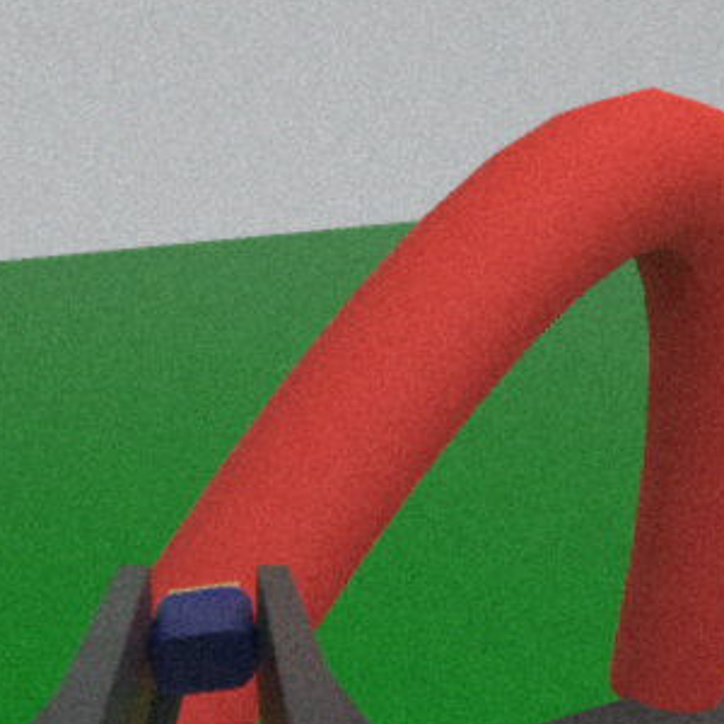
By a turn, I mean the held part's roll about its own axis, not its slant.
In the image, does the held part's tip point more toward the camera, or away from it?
Away

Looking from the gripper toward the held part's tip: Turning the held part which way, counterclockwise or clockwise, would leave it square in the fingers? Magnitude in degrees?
Clockwise, 8°
